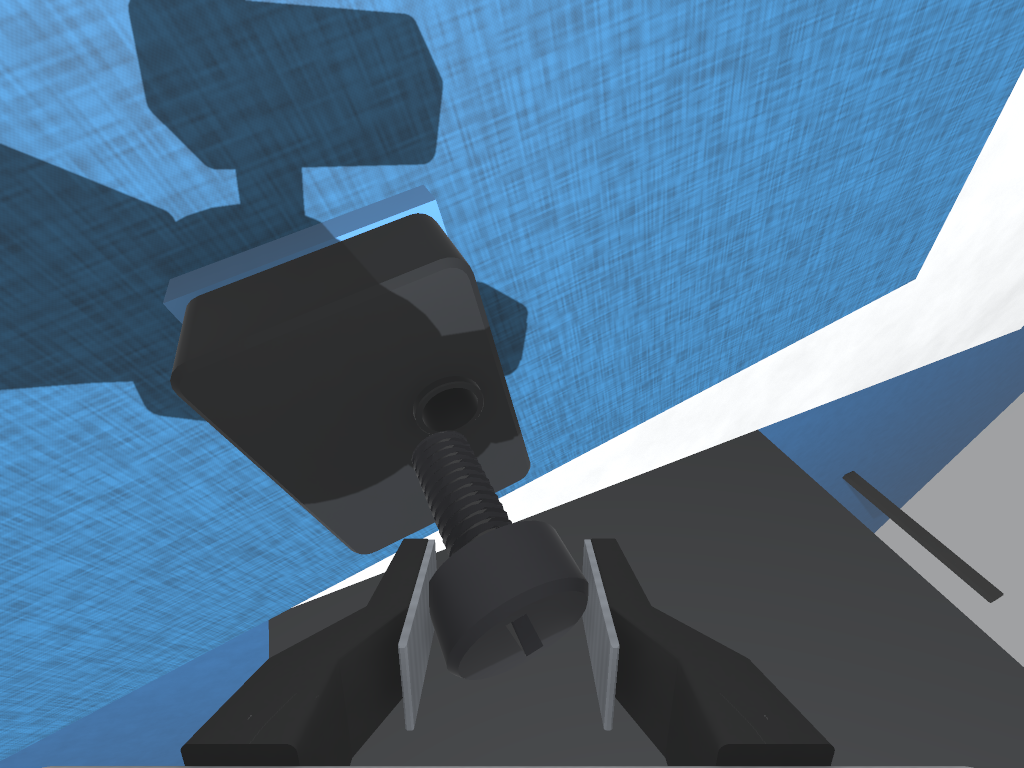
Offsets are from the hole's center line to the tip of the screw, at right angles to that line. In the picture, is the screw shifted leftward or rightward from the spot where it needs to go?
It's shifted leftward.
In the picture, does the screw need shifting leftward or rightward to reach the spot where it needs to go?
It needs shifting rightward.
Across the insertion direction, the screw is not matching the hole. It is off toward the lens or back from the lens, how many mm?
Toward the lens, 1.3 mm.
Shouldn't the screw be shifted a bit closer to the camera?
No
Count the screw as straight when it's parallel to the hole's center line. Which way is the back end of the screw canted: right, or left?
It's canted right.
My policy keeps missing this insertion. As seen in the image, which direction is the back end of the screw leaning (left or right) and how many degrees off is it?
Right, 3 degrees
